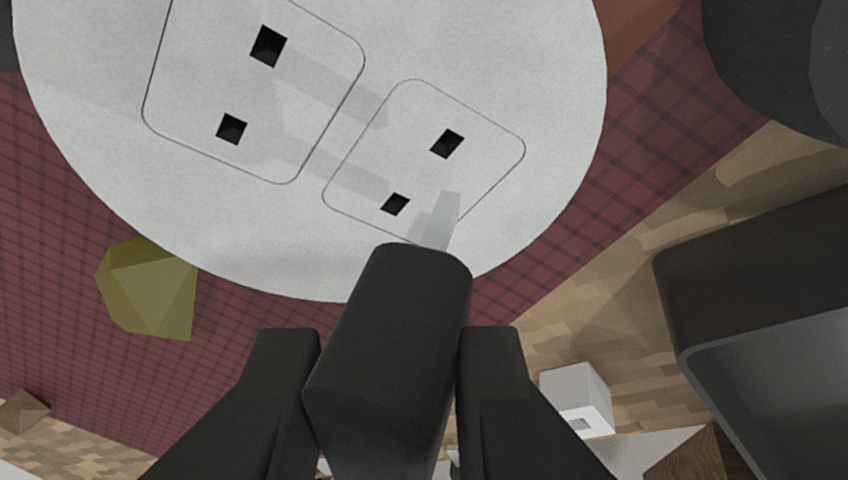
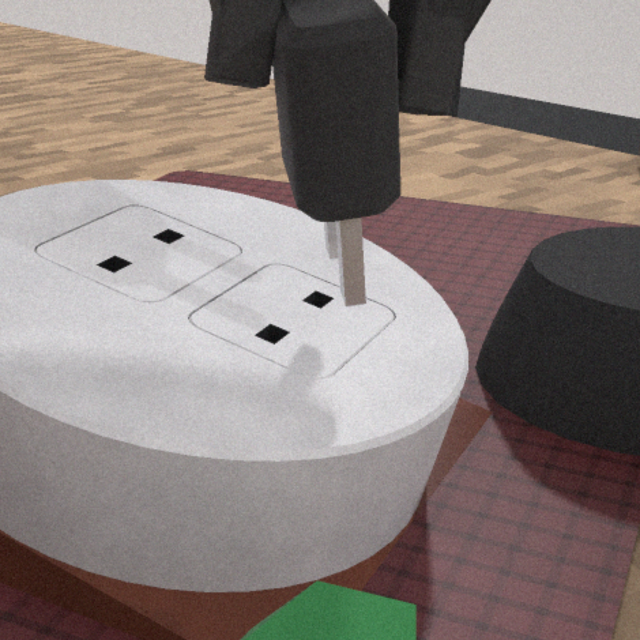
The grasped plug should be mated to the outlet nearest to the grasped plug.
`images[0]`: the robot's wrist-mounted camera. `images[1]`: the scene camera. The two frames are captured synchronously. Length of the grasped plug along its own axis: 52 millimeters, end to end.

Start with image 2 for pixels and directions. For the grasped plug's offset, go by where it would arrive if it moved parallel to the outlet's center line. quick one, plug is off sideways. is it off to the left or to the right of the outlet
to the right

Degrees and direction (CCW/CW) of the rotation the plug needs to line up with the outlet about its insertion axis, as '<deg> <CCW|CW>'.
34 CW

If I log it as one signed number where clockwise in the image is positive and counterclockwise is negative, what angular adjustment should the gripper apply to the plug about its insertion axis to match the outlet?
34°

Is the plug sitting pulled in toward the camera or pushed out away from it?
Pulled in toward the camera, 4.5 mm.

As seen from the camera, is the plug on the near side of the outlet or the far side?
near

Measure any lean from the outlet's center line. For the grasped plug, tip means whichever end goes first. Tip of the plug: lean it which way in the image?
Left

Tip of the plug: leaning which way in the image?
Right

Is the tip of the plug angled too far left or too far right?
Too far right
